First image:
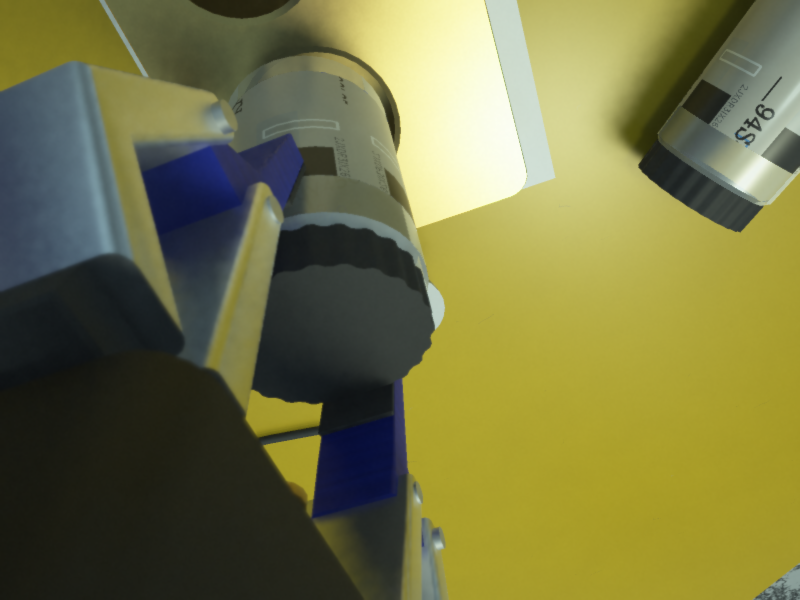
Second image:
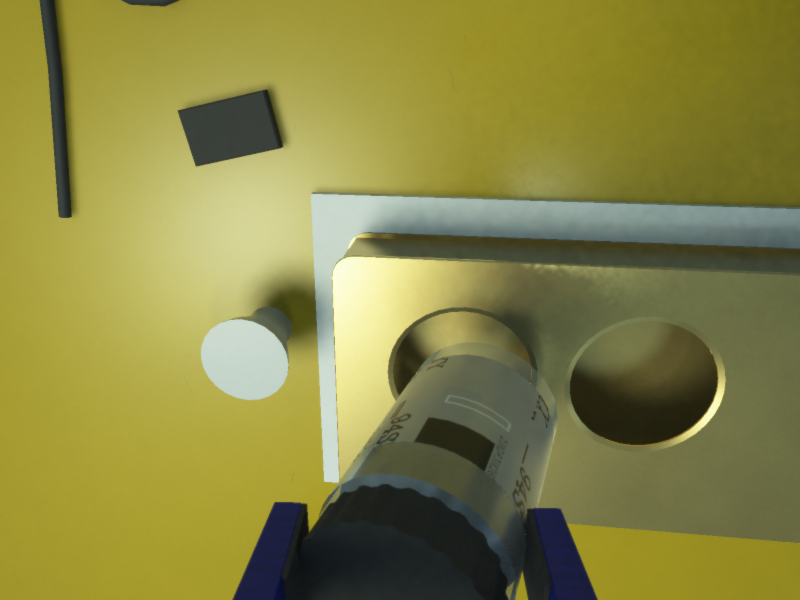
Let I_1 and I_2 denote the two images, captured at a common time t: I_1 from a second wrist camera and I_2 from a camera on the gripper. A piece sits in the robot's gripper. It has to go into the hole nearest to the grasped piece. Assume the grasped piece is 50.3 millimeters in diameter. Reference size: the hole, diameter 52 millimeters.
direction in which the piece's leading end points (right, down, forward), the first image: [-0.16, -0.73, 0.67]
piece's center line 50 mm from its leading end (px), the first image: [317, 235]
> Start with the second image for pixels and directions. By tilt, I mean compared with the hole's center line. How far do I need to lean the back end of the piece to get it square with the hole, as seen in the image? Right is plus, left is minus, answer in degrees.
15°
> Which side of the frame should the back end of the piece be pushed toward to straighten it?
Right
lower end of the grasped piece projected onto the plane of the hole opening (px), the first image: [311, 111]
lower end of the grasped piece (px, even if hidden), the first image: [307, 130]
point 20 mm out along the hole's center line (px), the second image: [460, 404]
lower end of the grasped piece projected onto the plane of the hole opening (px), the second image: [481, 377]
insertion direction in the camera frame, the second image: [0.11, -0.36, 0.92]
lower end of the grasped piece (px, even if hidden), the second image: [482, 406]
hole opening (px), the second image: [461, 376]
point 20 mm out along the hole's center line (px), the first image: [317, 151]
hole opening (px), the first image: [321, 131]
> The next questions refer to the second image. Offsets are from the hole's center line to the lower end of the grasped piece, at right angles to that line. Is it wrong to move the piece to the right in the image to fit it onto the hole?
Yes
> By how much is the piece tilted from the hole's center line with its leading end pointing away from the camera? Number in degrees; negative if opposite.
-1
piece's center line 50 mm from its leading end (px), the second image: [438, 502]
